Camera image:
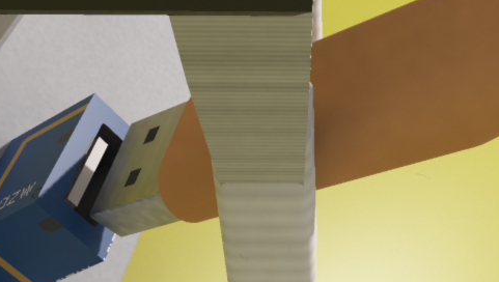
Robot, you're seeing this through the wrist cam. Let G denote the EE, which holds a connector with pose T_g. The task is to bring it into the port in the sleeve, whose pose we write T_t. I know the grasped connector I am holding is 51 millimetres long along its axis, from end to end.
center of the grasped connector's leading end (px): (126, 179)
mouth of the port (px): (99, 173)
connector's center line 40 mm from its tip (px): (422, 77)
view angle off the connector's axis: 37.0°
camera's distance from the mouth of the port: 10.6 cm
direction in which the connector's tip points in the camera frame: [-0.74, 0.24, 0.63]
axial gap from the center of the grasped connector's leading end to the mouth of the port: 3.1 mm
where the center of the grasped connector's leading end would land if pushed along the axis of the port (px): (105, 189)
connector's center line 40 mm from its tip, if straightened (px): (447, 20)
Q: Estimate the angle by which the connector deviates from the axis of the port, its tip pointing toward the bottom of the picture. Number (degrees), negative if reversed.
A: -4.4
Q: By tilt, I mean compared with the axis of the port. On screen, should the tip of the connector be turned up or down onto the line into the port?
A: down
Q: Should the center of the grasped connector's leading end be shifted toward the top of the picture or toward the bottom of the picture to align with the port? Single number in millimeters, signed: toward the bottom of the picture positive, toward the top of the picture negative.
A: -1.8
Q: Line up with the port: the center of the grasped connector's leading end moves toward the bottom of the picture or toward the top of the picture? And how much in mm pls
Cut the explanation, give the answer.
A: up, 1.8 mm
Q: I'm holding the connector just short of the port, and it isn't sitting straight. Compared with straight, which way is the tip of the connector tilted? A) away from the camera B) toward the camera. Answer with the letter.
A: A
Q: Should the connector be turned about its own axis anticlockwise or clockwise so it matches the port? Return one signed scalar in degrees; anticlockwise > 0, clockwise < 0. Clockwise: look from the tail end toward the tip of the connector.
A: -6.9
